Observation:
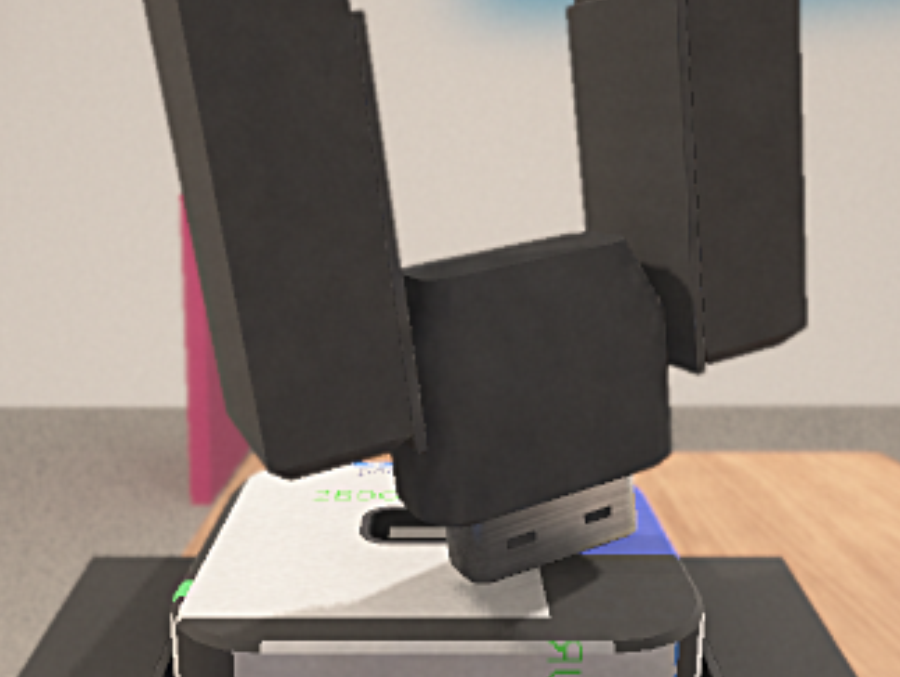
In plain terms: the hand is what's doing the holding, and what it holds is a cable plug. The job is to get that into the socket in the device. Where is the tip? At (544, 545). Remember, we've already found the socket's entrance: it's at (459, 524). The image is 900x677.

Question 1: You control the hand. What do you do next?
Swing the cable plug's back end 7 degrees right and 3 degrees away from the camera, pivoting on its tip. Twist it 23 degrees clockwise, as seen from its back end. Move the cable plug 7.5 mm left and 6.4 mm away from the camera. Then guide it straight in.
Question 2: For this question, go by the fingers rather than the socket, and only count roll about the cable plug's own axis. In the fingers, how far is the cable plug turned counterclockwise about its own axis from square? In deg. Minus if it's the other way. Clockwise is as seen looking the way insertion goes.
0
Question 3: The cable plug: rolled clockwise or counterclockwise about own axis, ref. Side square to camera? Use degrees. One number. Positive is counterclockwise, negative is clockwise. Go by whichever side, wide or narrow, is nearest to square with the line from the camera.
+26
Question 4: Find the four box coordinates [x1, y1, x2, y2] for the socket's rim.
[368, 509, 552, 541]
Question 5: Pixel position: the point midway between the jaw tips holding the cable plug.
(522, 388)
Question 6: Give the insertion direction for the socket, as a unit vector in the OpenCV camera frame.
[0.00, 0.97, 0.24]
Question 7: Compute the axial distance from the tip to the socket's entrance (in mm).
1.2 mm
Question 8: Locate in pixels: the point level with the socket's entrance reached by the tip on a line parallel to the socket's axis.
(544, 558)
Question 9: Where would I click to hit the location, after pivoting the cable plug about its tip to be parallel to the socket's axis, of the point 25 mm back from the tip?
(553, 252)
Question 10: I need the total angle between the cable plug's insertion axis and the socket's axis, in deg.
8 degrees
